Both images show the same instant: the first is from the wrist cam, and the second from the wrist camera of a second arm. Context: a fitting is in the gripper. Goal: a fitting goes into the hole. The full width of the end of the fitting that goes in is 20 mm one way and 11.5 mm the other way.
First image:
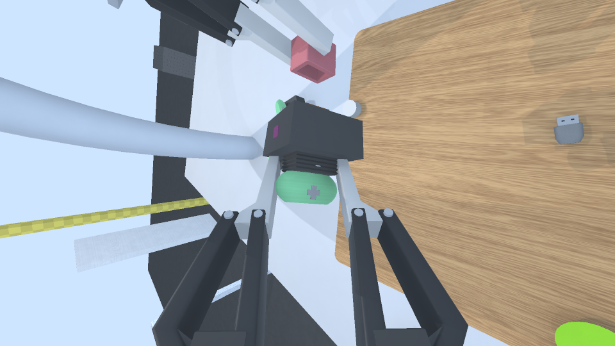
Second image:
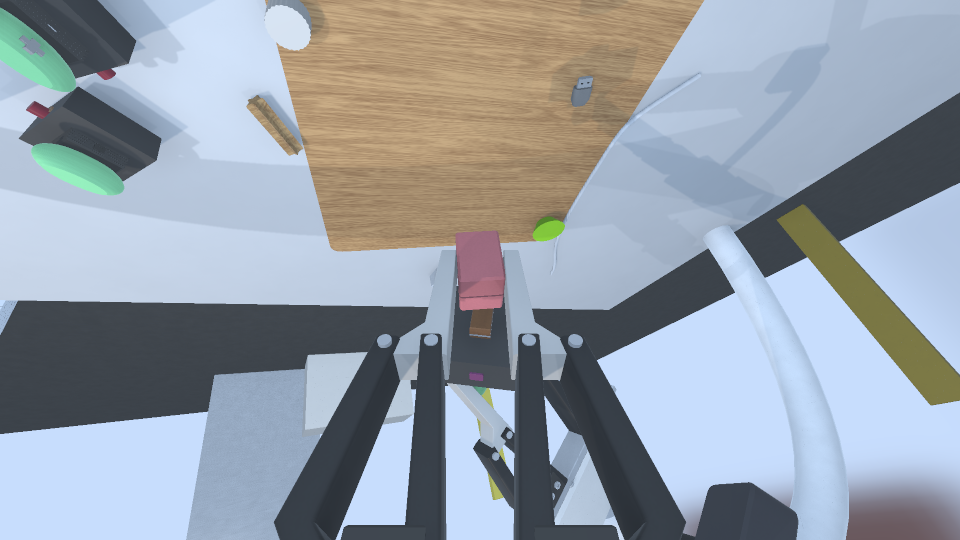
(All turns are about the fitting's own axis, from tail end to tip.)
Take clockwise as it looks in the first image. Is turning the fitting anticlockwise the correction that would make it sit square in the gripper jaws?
yes
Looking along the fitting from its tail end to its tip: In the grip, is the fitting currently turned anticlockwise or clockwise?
clockwise
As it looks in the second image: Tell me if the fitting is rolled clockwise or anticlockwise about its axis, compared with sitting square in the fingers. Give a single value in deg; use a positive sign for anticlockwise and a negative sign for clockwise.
29
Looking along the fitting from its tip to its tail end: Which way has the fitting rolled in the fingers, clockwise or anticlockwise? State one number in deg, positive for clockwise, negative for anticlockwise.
-29
